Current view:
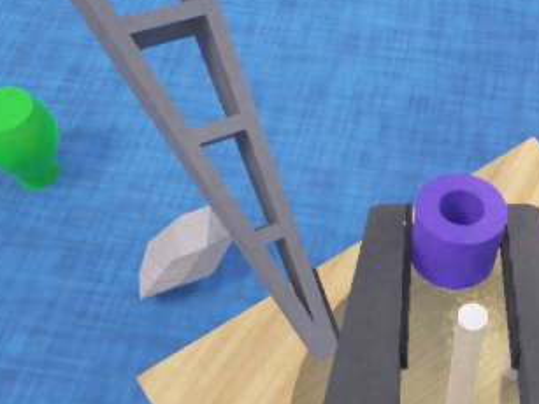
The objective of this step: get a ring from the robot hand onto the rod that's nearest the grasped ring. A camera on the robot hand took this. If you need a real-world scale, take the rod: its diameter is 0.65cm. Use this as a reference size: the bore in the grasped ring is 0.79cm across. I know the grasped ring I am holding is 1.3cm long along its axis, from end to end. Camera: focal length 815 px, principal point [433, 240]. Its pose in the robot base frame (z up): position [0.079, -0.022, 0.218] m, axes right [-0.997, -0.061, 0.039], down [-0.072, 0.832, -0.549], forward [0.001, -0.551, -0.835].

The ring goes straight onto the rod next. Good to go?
No. Tilt the ring's top 3 degrees left and 5 degrees towards the camera, pivoting on its leading end. Move the ring 6 mm right and 4 mm away from the camera. Then push it straight on.

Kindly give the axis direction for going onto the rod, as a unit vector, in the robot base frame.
[0.00, 0.00, -1.00]

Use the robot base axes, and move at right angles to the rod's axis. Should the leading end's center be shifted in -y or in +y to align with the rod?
-y

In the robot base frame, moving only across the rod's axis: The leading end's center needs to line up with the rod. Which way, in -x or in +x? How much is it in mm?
-x, 6 mm

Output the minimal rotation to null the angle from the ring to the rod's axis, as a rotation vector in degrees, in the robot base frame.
[-5, 3, 0]
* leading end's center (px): [452, 254]
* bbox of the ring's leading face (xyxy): [409, 221, 495, 290]
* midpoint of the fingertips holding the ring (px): [454, 211]
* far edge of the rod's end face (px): [474, 303]
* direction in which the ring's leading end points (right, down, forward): [-0.10, 0.61, 0.78]
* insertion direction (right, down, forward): [-0.04, 0.55, 0.83]
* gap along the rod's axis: 30 mm
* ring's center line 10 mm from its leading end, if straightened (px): [455, 223]
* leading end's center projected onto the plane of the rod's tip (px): [444, 329]
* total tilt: 6 degrees
